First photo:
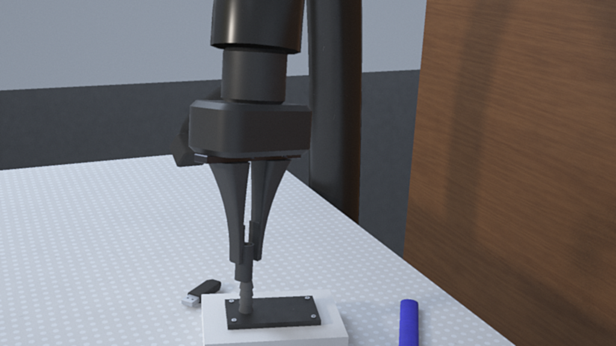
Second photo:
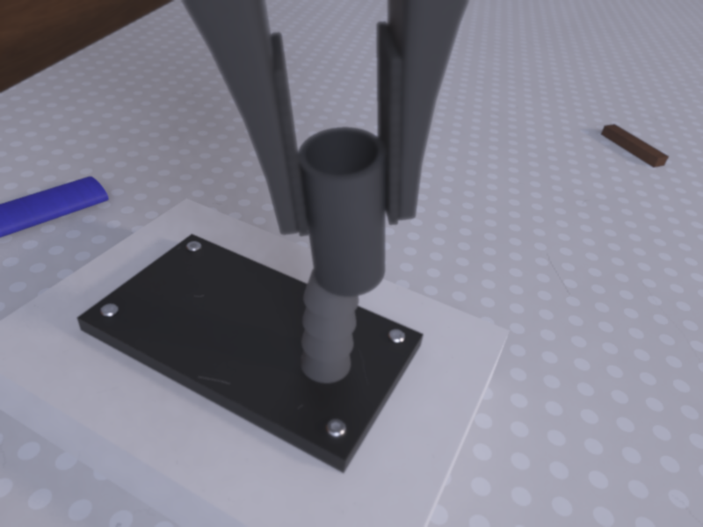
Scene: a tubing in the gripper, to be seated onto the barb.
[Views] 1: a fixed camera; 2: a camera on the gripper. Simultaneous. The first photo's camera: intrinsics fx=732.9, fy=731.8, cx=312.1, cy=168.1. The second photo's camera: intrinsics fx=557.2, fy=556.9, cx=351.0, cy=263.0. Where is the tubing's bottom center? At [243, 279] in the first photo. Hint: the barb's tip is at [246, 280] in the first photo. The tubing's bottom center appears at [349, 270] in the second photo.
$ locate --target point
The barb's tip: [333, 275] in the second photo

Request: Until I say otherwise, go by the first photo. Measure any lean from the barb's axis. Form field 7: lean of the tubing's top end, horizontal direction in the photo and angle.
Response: Right, 2°
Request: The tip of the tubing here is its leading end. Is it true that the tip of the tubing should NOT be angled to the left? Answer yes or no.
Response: yes
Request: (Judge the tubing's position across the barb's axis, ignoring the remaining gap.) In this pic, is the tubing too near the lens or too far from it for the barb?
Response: Too near
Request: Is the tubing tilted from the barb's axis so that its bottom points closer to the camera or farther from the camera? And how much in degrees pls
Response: closer, 11°
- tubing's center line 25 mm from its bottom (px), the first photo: [244, 249]
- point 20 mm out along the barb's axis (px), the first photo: [246, 258]
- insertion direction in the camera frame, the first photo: [-0.04, 0.95, 0.32]
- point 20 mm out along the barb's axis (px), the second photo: [340, 194]
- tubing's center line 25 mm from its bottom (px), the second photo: [343, 175]
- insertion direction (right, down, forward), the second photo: [-0.09, 0.77, 0.63]
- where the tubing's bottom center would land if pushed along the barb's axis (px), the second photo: [349, 275]
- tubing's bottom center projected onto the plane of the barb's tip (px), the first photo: [243, 281]
